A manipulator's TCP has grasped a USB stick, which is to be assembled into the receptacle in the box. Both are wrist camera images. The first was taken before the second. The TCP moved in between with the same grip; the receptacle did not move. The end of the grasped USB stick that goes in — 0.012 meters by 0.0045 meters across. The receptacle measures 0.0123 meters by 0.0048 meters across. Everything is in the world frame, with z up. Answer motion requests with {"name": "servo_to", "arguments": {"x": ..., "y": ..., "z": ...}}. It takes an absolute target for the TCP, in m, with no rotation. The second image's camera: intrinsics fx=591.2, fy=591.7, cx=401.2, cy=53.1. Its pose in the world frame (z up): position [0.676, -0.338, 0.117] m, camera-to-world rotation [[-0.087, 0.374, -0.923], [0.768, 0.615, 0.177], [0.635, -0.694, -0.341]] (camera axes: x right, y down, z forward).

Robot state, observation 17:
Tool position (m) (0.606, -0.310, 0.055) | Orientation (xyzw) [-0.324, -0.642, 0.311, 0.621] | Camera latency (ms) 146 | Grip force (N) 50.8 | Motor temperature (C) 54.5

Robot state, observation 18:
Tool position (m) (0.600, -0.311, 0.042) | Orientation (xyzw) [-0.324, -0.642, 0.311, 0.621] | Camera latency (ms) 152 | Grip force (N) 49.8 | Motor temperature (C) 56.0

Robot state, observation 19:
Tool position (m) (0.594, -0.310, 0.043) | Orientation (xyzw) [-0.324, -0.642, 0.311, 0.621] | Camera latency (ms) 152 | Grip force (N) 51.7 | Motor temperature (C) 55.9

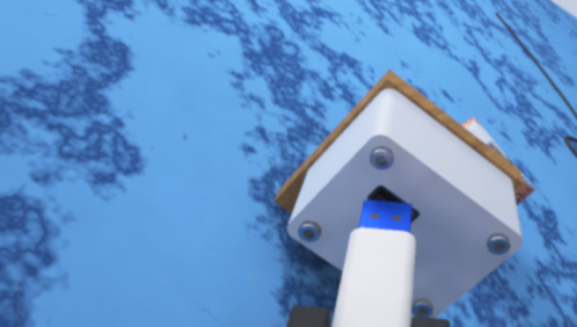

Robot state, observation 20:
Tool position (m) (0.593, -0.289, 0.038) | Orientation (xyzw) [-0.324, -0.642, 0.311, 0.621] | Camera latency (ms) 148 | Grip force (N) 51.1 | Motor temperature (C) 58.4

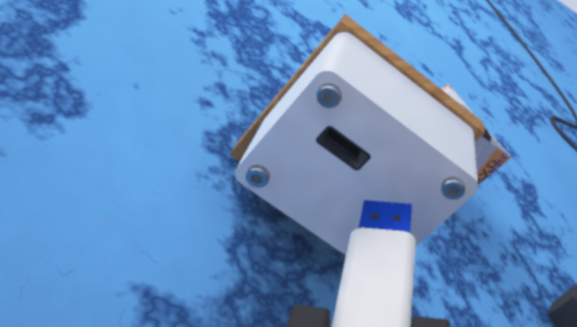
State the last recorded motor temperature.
58.4 C
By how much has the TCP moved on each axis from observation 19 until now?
(-0.001, 0.021, -0.005)
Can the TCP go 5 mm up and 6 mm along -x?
{"name": "servo_to", "arguments": {"x": 0.587, "y": -0.289, "z": 0.043}}
